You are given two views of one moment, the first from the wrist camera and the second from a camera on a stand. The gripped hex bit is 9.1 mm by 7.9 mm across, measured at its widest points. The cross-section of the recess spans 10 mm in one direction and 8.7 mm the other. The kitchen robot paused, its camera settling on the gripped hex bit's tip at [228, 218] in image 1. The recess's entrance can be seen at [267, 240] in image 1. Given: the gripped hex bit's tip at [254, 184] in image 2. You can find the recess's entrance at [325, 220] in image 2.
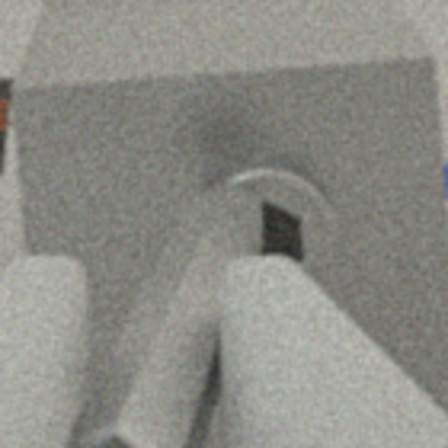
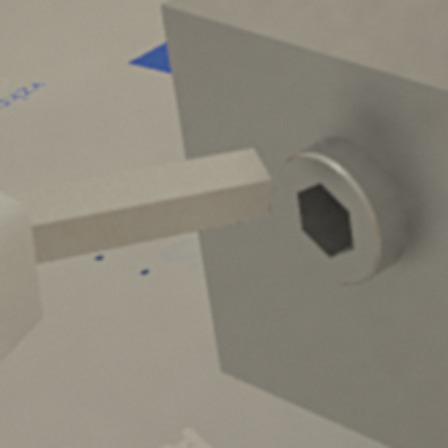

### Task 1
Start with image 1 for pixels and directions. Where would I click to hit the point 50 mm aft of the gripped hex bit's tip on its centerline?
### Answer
[138, 442]
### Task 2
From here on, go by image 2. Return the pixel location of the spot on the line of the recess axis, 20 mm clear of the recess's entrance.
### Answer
[197, 294]
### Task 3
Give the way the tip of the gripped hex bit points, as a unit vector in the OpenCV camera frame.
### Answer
[0.75, -0.17, 0.64]
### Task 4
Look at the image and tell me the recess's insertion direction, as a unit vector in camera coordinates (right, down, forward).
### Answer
[0.64, -0.40, 0.66]
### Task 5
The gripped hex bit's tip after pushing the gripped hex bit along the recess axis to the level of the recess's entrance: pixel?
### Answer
[291, 163]
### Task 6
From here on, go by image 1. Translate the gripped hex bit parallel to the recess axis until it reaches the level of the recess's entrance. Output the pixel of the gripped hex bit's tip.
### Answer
[225, 192]
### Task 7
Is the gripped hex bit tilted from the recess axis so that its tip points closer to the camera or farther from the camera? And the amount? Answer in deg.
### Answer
Farther, 12.2°
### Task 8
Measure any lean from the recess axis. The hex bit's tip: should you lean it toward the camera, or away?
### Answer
toward
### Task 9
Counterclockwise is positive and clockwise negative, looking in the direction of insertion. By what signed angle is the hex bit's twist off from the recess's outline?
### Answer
-4.7°
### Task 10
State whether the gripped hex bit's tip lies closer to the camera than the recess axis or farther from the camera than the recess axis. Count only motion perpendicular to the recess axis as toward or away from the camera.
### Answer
Closer
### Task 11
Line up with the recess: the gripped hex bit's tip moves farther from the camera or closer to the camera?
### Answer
Farther
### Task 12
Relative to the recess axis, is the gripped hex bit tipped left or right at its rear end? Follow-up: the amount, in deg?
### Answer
Left, 8.6°
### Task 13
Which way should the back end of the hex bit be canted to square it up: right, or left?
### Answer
It should be canted right.
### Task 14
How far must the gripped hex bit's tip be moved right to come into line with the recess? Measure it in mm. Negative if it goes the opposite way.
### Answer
4.2
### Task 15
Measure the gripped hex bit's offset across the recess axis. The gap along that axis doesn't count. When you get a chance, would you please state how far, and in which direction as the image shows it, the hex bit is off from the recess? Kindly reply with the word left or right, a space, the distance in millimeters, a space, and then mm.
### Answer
left 4.2 mm
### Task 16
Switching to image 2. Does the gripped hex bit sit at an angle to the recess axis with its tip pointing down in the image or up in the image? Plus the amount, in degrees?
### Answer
Down, 14.9°
